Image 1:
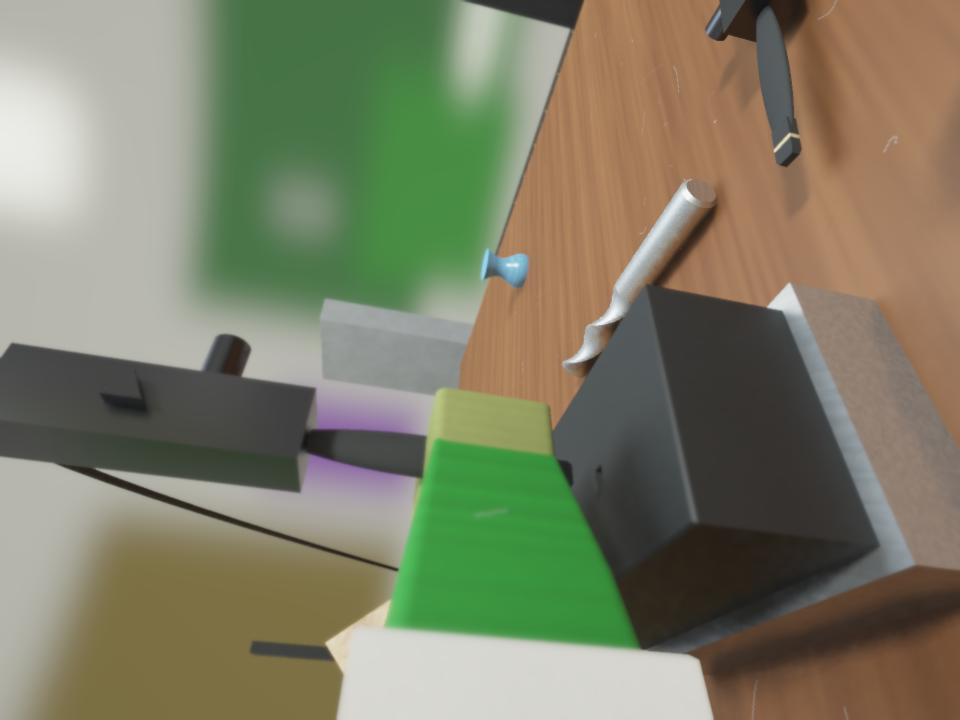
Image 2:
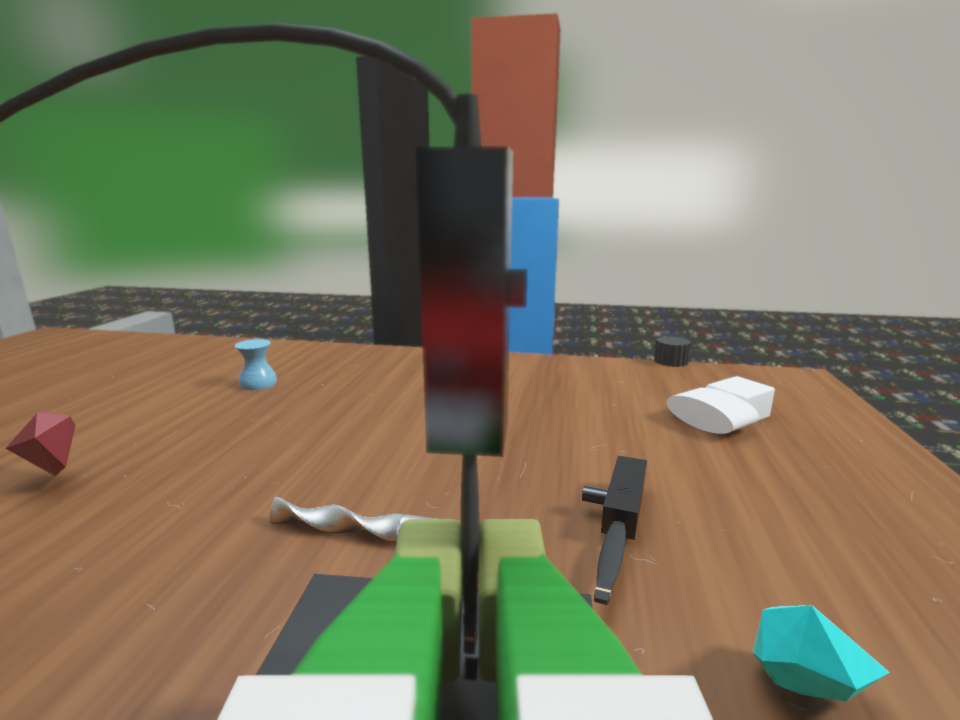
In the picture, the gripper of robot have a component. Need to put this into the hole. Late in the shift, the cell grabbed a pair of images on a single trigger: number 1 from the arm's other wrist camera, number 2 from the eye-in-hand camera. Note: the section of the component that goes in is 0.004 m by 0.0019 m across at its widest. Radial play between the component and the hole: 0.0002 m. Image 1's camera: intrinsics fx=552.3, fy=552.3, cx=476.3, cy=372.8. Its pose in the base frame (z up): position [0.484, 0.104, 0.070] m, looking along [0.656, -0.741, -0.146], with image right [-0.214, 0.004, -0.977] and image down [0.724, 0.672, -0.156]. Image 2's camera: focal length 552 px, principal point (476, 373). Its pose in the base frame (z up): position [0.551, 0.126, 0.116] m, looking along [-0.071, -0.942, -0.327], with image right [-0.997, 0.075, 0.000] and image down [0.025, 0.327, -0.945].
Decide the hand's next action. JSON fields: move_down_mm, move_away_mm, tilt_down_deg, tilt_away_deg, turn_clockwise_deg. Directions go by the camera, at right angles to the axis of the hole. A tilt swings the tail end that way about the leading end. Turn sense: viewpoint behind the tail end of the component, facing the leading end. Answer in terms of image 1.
{"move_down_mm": 0.2, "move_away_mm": -0.1, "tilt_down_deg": 0, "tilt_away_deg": 0, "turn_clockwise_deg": 0}

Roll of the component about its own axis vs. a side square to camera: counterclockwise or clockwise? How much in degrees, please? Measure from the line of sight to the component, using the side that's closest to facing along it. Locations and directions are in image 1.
29° counterclockwise

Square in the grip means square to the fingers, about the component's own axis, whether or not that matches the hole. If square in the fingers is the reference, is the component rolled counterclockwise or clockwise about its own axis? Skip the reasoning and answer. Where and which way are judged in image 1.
clockwise
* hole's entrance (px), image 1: (599, 481)
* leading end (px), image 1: (571, 476)
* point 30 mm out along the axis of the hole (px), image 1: (403, 454)
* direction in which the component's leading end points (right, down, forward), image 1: [0.98, 0.16, 0.15]
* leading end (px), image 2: (470, 646)
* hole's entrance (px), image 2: (470, 668)
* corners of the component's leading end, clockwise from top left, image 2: (467, 638), (476, 639), (474, 654), (465, 653)
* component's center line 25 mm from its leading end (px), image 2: (469, 519)
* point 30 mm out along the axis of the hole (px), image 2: (469, 517)
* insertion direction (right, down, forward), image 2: [0.00, 0.94, 0.33]
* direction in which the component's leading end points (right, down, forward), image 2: [0.00, 0.94, 0.33]
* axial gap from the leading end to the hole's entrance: 4.5 mm
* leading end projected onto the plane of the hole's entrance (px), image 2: (470, 667)
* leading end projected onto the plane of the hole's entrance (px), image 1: (599, 480)

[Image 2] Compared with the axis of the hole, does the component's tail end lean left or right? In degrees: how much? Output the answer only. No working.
0°

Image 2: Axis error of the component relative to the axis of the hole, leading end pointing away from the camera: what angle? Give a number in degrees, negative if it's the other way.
0
